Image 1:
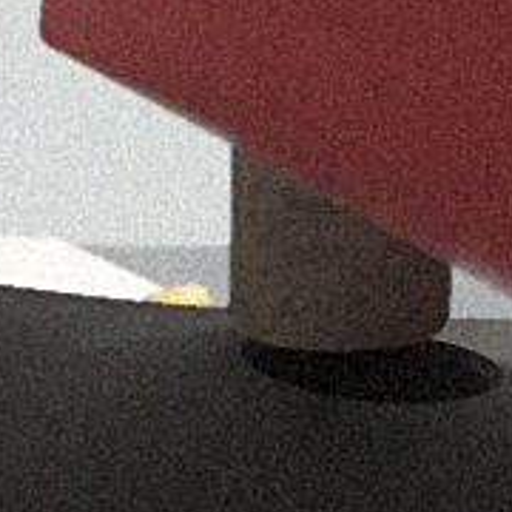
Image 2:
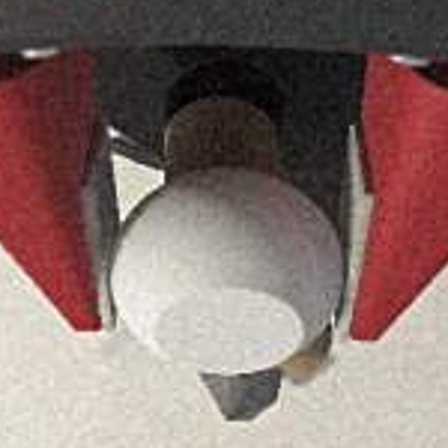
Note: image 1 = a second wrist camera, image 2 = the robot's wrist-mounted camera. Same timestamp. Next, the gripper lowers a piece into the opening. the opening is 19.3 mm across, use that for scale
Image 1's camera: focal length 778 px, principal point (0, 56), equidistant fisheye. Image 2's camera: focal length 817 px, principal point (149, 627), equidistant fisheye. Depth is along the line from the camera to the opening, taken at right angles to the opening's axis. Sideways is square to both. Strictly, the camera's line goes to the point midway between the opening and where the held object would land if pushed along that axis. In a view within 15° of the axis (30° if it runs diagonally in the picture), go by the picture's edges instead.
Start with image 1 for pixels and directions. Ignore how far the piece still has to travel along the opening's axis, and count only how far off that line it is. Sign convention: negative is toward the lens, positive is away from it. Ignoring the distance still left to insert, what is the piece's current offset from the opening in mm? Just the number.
4
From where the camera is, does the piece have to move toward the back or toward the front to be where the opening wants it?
front
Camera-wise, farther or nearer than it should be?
Farther
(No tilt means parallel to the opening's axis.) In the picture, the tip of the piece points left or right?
right
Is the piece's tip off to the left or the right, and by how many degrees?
The right, 5°
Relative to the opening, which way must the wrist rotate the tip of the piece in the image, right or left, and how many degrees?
Left, 5 degrees
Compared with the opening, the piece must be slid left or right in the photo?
Right
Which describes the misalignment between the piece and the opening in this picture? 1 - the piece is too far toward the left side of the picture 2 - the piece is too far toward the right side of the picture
1
